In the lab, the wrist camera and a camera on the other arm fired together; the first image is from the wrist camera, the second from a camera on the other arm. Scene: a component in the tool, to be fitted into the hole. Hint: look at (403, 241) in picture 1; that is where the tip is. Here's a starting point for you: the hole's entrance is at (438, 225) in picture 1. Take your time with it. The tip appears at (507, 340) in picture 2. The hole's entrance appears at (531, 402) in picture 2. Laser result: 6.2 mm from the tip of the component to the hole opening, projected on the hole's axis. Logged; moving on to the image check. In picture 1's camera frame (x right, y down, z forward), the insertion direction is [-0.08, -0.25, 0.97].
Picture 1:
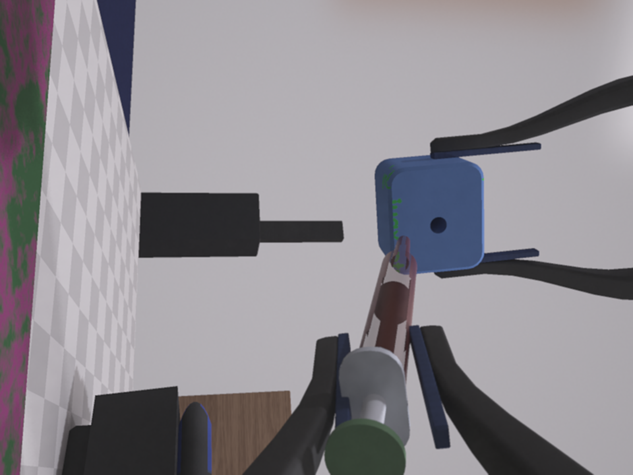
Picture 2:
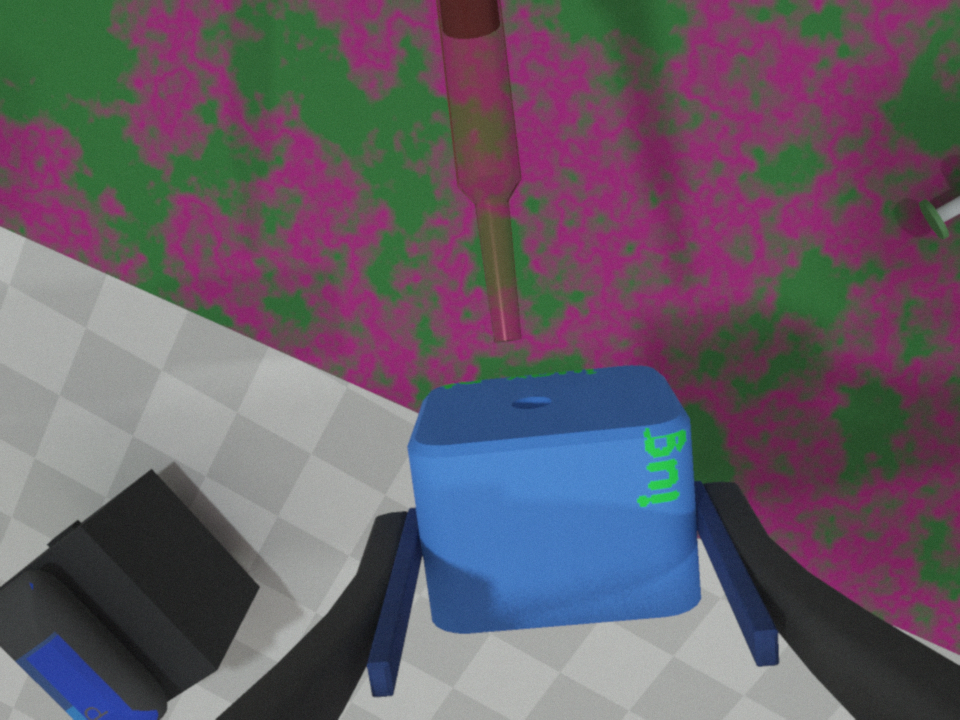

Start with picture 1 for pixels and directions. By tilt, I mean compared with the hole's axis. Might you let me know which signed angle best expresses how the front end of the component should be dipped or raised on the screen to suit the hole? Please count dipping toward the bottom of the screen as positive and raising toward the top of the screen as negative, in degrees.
+2.0°
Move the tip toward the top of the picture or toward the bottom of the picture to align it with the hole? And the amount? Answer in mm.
4 mm up
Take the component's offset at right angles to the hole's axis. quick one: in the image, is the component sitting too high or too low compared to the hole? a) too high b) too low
b
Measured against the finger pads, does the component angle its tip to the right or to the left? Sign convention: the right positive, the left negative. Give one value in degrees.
8.1
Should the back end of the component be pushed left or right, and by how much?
Right, 15.3°
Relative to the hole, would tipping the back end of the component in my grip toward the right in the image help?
Yes
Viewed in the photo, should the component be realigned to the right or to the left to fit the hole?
Right
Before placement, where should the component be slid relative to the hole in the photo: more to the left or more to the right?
It should be slid more to the right.
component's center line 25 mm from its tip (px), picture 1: (399, 267)
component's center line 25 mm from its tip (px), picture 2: (488, 177)
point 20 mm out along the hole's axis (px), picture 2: (516, 259)
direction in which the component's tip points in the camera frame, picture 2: [0.11, 0.99, -0.03]
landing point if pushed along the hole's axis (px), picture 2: (512, 380)
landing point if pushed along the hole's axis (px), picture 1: (399, 237)
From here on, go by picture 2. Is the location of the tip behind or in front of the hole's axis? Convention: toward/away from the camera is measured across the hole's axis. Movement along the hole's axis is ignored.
behind
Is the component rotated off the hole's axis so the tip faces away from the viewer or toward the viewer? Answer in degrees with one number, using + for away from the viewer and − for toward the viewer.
-15.4
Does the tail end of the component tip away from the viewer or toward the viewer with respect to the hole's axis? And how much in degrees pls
15.4° away
